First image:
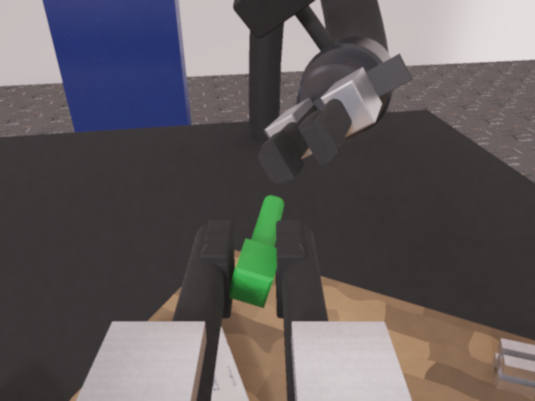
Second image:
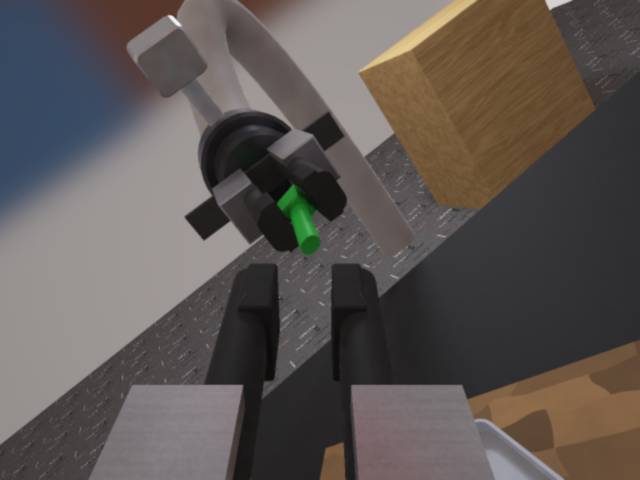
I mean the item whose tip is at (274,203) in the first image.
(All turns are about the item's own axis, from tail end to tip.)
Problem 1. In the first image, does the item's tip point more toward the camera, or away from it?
Away

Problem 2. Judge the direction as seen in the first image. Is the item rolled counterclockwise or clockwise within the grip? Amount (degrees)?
Clockwise, 15°

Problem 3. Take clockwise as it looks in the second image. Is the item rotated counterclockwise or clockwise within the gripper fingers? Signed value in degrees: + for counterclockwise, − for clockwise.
15

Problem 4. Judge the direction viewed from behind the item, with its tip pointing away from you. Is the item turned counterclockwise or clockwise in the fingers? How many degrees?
Clockwise, 15°

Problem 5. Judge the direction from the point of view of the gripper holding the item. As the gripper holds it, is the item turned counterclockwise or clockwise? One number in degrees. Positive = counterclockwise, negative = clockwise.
-15
